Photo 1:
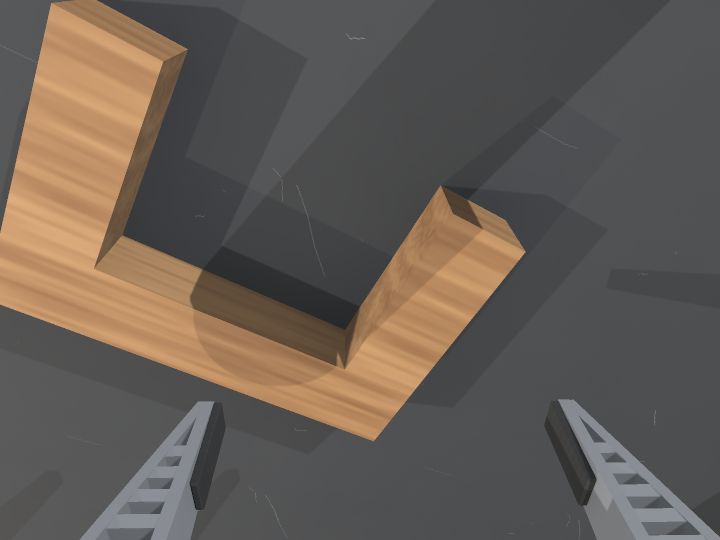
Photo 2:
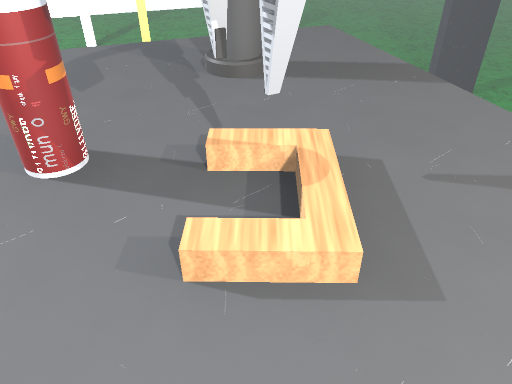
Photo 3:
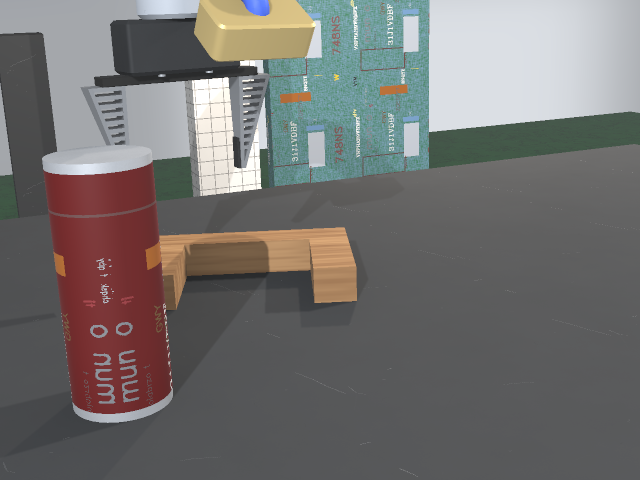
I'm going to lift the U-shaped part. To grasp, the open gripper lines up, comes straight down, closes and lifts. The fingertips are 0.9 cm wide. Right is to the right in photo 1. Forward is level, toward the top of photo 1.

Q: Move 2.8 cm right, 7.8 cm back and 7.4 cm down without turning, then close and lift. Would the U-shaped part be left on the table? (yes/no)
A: yes
